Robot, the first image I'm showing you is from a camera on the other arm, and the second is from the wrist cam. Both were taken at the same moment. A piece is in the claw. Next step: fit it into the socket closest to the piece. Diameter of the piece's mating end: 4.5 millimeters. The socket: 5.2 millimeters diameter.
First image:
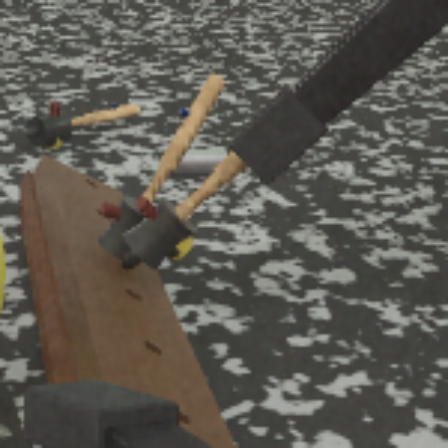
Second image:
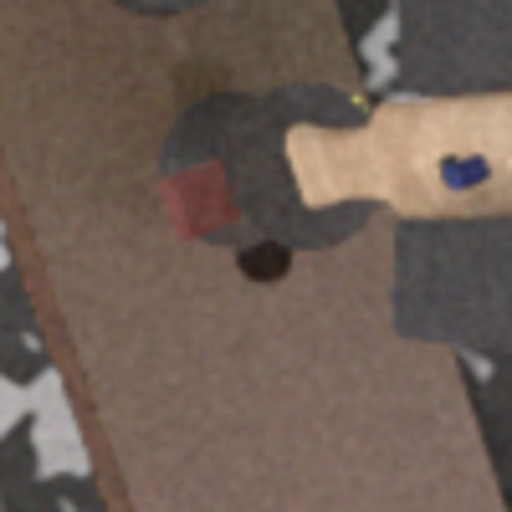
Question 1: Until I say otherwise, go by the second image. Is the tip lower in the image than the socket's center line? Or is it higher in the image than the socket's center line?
Higher
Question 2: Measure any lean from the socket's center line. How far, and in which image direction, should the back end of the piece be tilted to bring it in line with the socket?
16° to the left
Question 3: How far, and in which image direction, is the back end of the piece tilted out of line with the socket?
16° to the right
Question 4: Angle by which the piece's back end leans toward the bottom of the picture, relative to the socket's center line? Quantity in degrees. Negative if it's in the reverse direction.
-3
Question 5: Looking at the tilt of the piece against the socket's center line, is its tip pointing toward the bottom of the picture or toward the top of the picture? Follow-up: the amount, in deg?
Down, 3 degrees
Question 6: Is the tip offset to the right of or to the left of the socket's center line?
Left
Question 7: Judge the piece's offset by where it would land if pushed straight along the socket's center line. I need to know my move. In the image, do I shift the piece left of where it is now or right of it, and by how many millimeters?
Right of it, 5.9 mm
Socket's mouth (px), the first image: (134, 294)
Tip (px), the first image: (123, 267)
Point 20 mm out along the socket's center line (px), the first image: (171, 232)
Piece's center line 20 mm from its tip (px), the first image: (176, 218)
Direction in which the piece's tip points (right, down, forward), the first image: [-0.70, 0.68, 0.23]
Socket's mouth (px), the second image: (265, 253)
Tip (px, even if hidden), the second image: (203, 171)
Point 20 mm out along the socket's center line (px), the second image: (305, 269)
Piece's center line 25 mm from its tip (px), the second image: (332, 164)
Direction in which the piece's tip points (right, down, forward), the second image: [-0.52, -0.01, 0.85]
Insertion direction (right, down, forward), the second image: [-0.27, -0.06, 0.96]
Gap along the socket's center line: 2.8 mm
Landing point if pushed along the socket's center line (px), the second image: (198, 170)
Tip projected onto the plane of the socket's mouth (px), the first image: (118, 275)
